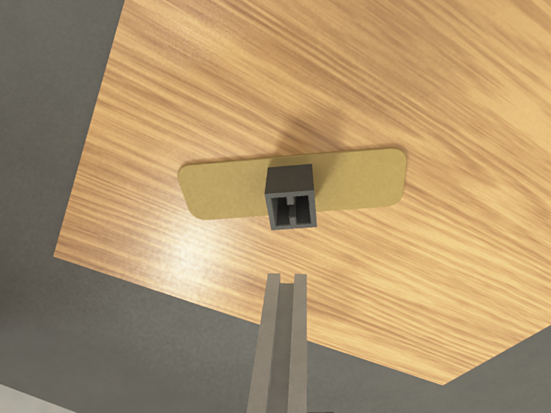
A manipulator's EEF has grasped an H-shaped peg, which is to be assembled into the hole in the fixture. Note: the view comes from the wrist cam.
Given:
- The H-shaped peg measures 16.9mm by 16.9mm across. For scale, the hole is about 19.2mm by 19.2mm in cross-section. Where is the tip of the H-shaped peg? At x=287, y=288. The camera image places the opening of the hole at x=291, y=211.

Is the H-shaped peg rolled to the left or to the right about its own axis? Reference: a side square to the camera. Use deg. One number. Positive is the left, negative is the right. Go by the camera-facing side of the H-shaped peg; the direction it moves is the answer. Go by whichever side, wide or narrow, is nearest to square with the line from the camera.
4

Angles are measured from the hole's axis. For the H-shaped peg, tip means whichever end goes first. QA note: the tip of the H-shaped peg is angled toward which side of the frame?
Right

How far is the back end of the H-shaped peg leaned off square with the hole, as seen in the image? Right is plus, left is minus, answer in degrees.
-2°

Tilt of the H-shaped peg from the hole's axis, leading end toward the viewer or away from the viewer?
Away

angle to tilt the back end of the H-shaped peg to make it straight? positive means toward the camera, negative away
-8°

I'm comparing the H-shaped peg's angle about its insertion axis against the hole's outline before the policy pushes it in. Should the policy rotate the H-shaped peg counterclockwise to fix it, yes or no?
Yes.

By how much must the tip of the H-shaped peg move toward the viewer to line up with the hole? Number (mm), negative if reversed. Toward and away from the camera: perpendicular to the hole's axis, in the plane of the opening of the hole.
7.1

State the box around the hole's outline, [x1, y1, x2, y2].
[272, 196, 310, 225]

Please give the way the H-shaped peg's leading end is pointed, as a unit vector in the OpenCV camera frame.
[0.04, -0.43, 0.90]

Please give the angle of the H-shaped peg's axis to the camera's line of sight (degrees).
45°

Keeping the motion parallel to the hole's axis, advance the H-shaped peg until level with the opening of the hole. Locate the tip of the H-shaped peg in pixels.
x=289, y=221
